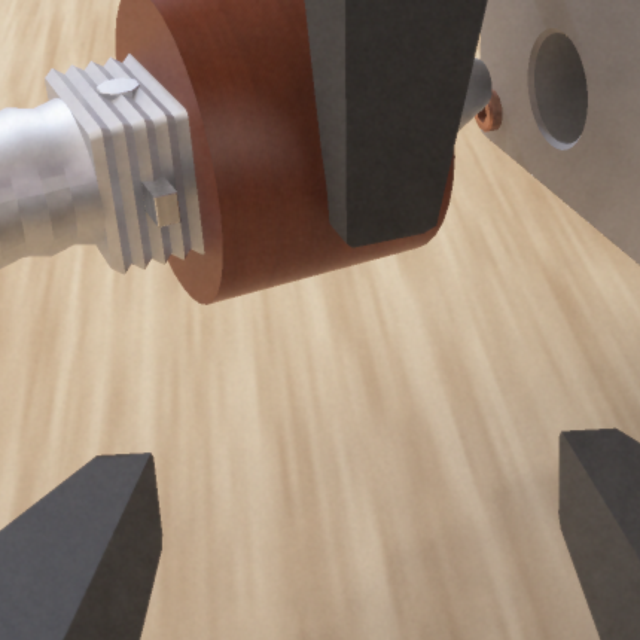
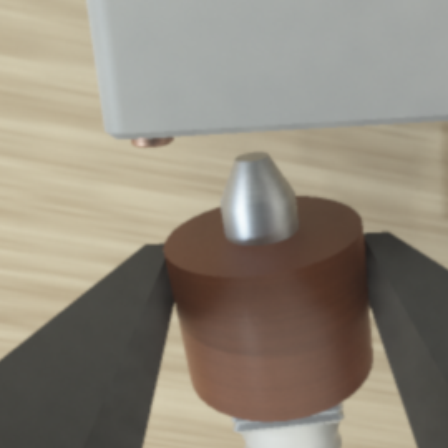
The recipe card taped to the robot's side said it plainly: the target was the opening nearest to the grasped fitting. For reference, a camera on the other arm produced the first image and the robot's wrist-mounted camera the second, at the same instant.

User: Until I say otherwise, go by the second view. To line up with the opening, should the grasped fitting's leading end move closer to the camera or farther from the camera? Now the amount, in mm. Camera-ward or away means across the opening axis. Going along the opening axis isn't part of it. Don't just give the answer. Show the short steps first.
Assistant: The second view: leading end at [251, 156], opening at [266, 101]
The first view: leading end at [479, 82], opening at [556, 89]
Let g be the gap along the axis, d the offset away from the second view's camera, and s the offset to the right in the second view
s ≈ -2.9 mm
In the second view it looks 8.9 mm out along the axis: 0.99 g - 0.16 d = 8.9
In the first view it looks -2.4 mm across the axis (down is positive): 0.91 d + 0.4 s = -2.4
Solving: g = 8.8 mm, d = -1.4 mm
Answer: farther, 1.4 mm
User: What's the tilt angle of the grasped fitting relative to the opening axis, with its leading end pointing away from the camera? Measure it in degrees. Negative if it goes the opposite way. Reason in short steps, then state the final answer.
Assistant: Leading end at [251, 156]
50 mm back along its center line: [287, 404]
If it were straight, that would be at [266, 407]
The difference has a component of 2.0 px farther from the camera
At about 3.38 px/mm, that's 2.0 / 3.38 = 0.6 mm
Its back end leans asin(0.6 / 50) = 1° that way, so its leading end points closer to the camera
Answer: -1
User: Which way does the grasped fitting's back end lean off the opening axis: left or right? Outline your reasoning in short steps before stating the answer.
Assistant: Leading end at [251, 156]
50 mm back along its center line: [287, 404]
If it were straight, that would be at [266, 407]
The difference has a component of 20.9 px right
At about 5.17 px/mm, that's 20.9 / 5.17 = 4.0 mm
Its back end leans asin(4.0 / 50) = 5° that way, so its leading end points left
Answer: right
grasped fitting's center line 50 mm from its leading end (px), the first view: [70, 173]
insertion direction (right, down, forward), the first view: [0.94, -0.22, 0.27]
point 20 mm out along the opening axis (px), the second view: [272, 216]
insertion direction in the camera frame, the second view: [-0.06, -0.94, -0.32]
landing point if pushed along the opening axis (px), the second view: [248, 103]
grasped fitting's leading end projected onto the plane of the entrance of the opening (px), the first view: [545, 71]
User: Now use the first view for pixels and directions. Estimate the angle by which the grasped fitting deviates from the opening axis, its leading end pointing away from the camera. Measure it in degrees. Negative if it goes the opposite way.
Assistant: +4
